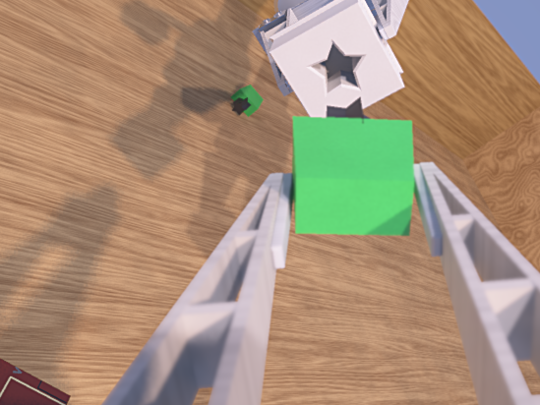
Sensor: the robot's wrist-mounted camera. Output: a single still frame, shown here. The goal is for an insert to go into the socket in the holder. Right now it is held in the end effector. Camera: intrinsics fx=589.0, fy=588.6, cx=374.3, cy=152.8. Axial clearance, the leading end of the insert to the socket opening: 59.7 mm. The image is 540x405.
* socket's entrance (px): [338, 70]
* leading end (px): [350, 122]
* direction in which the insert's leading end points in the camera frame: [-0.05, -0.36, 0.93]
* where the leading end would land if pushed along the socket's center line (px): [345, 66]

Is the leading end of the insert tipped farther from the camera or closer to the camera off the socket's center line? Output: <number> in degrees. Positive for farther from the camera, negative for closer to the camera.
2.3

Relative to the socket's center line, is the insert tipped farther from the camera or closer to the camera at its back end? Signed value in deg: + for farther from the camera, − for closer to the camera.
-2.3

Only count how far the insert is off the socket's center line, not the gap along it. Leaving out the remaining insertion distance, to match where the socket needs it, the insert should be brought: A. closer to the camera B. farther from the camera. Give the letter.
B

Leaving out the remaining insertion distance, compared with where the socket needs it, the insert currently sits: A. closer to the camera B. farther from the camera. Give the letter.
A

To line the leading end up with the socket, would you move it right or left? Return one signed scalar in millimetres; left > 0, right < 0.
3

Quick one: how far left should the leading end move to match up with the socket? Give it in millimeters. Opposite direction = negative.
3
